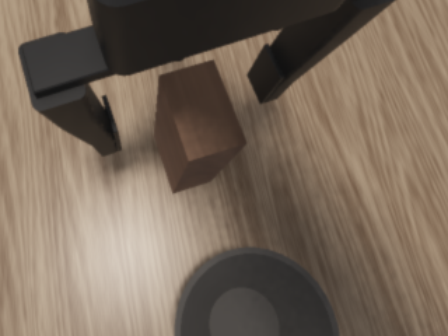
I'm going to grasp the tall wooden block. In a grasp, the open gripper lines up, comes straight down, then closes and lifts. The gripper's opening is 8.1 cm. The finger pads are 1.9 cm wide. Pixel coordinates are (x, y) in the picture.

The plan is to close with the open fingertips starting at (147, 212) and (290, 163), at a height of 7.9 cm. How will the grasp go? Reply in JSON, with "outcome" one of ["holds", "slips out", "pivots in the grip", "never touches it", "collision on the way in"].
{"outcome": "never touches it"}
